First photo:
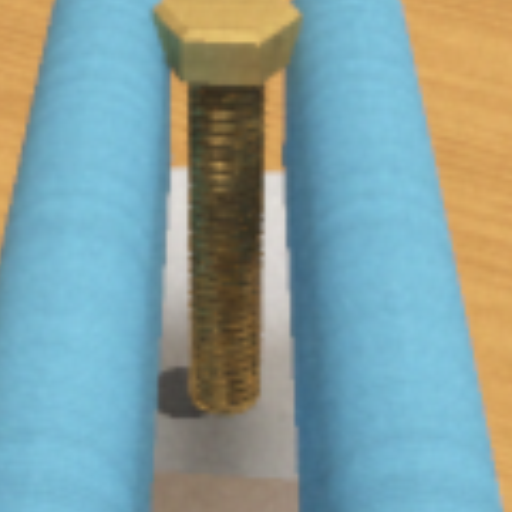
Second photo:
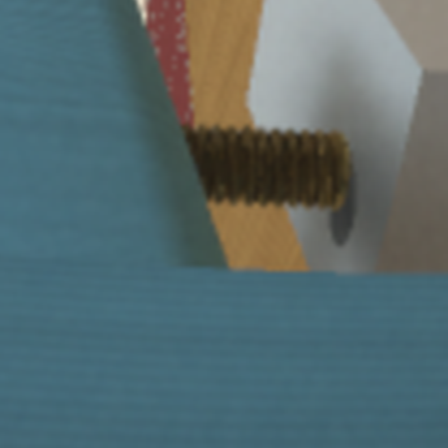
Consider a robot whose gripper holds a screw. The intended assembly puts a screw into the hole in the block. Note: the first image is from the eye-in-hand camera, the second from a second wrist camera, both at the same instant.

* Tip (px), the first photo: (225, 394)
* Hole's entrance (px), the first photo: (186, 392)
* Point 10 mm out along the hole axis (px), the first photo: (185, 299)
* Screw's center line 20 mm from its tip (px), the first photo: (226, 197)
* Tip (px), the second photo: (339, 170)
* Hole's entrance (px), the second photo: (342, 201)
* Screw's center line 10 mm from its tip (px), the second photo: (204, 164)
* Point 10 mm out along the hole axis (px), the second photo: (211, 195)
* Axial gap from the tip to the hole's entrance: 1 mm
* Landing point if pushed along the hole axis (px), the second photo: (355, 171)
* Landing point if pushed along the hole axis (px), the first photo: (225, 405)

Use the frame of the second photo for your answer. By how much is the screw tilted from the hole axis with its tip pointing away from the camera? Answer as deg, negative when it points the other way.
0

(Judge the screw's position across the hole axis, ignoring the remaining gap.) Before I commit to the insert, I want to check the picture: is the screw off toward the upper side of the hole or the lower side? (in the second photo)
It's off toward the upper side in the picture.

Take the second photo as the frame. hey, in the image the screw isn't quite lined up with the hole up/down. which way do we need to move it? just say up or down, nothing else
down

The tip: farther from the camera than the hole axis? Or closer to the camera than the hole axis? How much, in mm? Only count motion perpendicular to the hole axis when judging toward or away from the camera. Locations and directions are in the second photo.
3 mm closer

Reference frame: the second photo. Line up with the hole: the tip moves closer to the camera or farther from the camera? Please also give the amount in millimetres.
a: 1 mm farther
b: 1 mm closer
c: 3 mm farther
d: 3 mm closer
c
